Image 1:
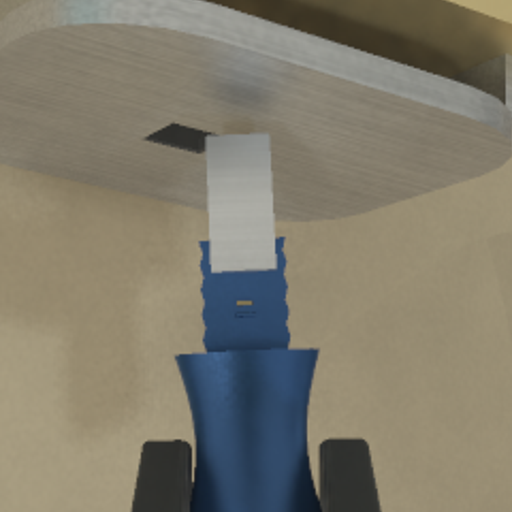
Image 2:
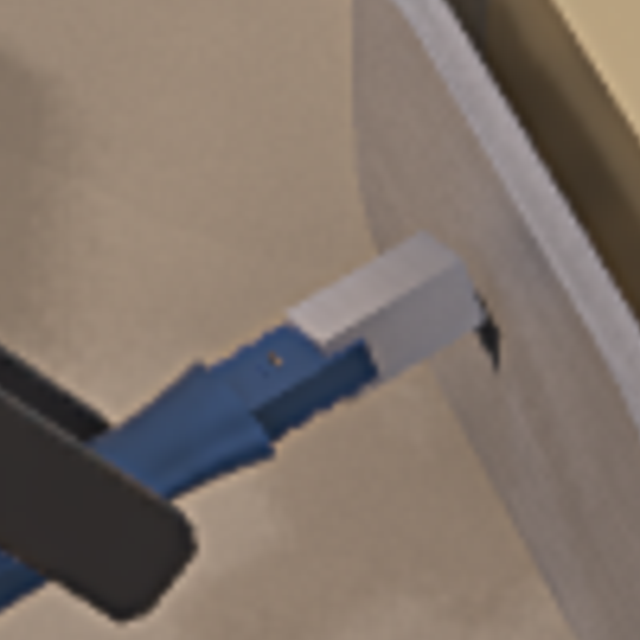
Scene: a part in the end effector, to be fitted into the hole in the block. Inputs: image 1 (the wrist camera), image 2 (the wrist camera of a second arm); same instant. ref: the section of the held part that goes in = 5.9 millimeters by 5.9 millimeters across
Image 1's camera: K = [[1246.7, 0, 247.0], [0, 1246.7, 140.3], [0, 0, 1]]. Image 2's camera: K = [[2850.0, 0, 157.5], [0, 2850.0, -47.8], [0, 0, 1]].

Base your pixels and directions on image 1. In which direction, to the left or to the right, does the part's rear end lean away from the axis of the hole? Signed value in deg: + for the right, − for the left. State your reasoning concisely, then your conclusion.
Tip at (237, 141)
30 mm back along its center line: (252, 471)
If it were straight, that would be at (210, 470)
The difference has a component of 43.1 px to the right
At about 11.44 px/mm, that's 43.1 / 11.44 = 3.8 mm
Its rear end leans asin(3.8 / 30) = 7° that way, so its tip points to the left
Final answer: +7

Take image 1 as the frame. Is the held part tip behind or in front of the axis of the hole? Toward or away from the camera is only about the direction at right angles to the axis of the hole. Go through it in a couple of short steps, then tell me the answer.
Image 1: tip at (237, 141), hole at (186, 138)
Image 2: tip at (455, 274), hole at (480, 319)
Let g be the gap along the axis, d the offset away from image 1's camera, and s the offset to the right in image 1
s ≈ 4.9 mm
In image 1 it looks -0.2 mm out along the axis: 0.95 g + 0.32 d - 0.01 s = -0.2
In image 2 it looks -3.7 mm across the axis (down is positive): 0.81 d + 0.58 s = -3.7
Solving: g = 2.6 mm, d = -8.1 mm
Final answer: in front

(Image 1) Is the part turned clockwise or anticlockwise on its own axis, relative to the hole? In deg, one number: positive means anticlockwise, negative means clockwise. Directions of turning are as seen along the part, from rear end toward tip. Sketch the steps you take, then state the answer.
Across its tip, its midline runs from (206, 142) to (268, 139)
Matched to the hole, that would run from (210, 138) to (263, 143)
So it's rolled about 31° anticlockwise
Final answer: +31

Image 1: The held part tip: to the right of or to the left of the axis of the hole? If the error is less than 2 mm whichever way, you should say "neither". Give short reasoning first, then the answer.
Tip at (237, 141), hole at (186, 138)
Gap along the axis ≈ 2.4 mm
Pushed straight in, it lands at (239, 116)
Its miss has a component of 50.3 px to the right
Scale that way ≈ 10.27 px/mm
Offset = 50.3 / 10.27 = 4.9 mm
Final answer: right

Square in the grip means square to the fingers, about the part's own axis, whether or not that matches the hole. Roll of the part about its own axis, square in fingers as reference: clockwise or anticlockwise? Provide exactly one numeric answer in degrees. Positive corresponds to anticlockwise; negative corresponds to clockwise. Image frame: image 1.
-1

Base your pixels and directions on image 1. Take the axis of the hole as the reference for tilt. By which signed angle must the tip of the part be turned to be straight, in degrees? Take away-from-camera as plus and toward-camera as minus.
+6°

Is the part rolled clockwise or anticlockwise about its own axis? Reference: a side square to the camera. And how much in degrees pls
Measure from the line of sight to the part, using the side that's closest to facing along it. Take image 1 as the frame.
clockwise, 1°
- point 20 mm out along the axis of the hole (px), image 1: (168, 337)
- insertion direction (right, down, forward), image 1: [0.07, -0.95, 0.32]
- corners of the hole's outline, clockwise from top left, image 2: (462, 266), (499, 332), (497, 371), (461, 307)
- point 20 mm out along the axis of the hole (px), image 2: (242, 416)
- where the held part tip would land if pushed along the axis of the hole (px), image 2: (485, 262)
